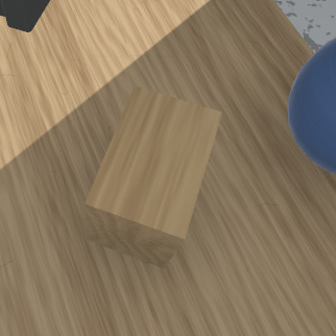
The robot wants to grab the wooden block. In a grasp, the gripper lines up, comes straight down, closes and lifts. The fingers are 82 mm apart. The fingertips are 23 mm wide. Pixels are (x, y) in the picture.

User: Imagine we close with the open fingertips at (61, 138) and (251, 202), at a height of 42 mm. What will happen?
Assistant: It's held firmly, and lifts cleanly.
